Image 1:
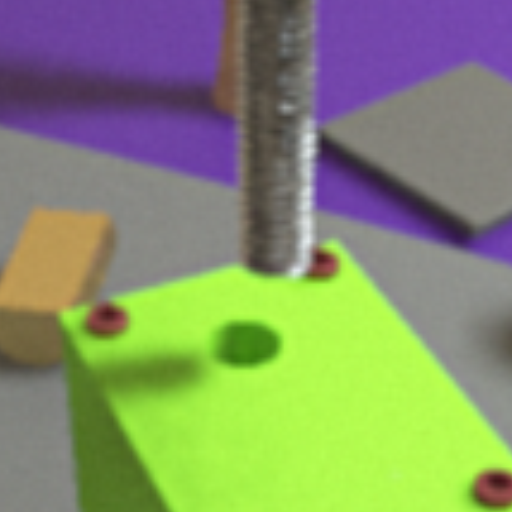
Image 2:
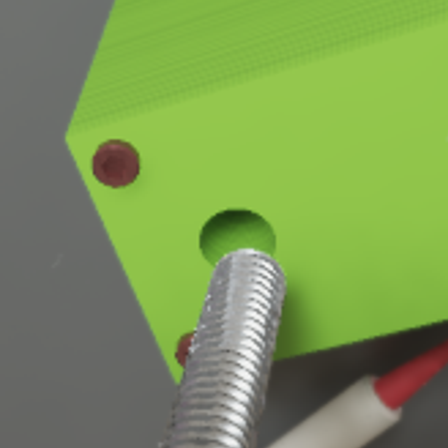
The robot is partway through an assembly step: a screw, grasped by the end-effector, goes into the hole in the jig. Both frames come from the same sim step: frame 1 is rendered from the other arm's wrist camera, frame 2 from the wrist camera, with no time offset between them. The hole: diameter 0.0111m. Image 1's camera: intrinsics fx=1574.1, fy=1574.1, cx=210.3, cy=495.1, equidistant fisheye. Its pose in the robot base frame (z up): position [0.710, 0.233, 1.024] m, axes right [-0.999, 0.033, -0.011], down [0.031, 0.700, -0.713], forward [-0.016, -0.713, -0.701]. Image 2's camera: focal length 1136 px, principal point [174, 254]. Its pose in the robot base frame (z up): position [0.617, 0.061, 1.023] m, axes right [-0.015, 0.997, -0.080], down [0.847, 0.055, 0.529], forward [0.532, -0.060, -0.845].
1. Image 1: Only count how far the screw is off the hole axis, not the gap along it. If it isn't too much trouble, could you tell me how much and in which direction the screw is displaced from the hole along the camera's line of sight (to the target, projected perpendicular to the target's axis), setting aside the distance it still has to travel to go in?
2 mm toward the camera
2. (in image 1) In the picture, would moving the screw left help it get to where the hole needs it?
Yes
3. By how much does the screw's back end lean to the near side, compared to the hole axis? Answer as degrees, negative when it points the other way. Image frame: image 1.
-6
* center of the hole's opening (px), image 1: [244, 343]
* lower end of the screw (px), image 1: [274, 263]
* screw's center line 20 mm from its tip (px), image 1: [275, 128]
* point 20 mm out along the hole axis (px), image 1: [244, 227]
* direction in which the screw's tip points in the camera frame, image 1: [0.01, 0.79, 0.62]
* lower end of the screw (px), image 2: [249, 278]
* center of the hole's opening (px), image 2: [237, 242]
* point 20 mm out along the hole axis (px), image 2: [232, 323]
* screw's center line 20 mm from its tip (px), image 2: [226, 371]
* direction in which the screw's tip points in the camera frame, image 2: [0.19, -0.52, 0.83]
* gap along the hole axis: 15 mm
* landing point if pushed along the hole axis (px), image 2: [252, 219]
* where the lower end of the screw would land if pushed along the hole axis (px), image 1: [272, 351]
